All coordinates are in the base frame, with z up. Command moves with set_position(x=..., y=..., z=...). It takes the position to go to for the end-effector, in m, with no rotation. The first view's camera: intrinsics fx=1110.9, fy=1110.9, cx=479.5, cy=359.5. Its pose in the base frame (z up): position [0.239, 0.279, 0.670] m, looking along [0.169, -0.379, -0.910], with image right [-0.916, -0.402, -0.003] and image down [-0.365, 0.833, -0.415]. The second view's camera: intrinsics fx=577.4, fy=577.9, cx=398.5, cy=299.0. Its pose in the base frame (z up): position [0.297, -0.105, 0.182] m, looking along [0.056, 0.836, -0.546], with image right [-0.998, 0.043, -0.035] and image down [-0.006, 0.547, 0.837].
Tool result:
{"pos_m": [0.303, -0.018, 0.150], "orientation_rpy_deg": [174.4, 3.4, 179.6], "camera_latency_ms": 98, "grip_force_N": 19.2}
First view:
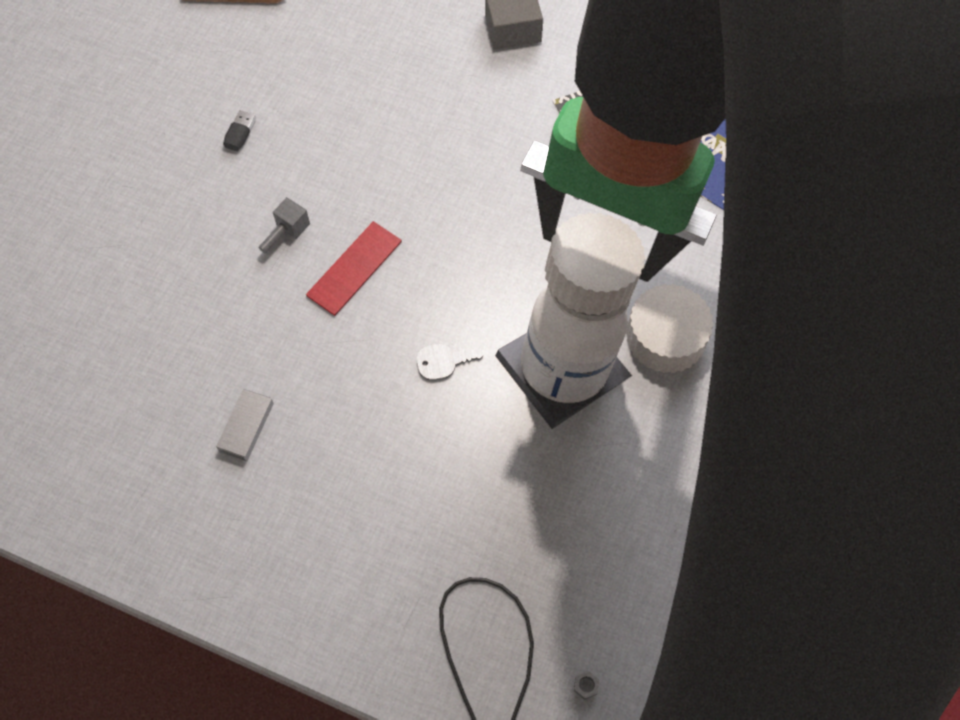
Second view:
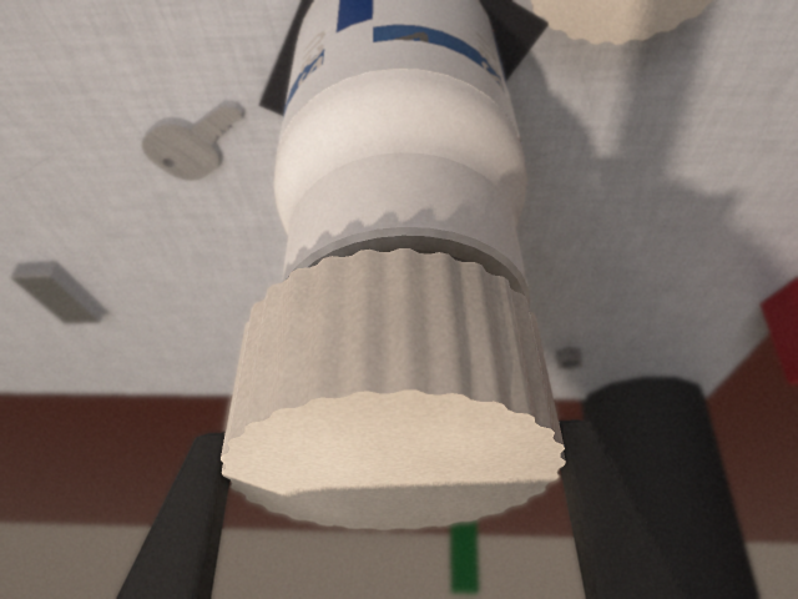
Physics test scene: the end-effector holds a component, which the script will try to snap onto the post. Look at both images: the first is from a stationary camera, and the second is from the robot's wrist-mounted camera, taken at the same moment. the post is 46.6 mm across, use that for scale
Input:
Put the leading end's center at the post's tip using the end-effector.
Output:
set_position(x=0.301, y=-0.016, z=0.143)
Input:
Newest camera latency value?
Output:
98 ms
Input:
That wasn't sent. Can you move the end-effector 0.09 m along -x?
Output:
set_position(x=0.213, y=-0.018, z=0.150)
